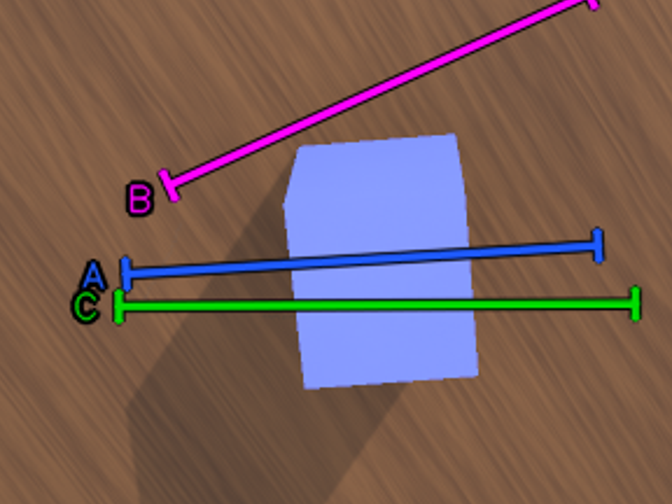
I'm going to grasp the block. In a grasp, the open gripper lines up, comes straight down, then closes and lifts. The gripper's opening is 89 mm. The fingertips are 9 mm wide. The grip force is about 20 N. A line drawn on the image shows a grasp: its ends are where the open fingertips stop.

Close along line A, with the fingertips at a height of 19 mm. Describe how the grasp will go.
It's held firmly, and lifts cleanly.
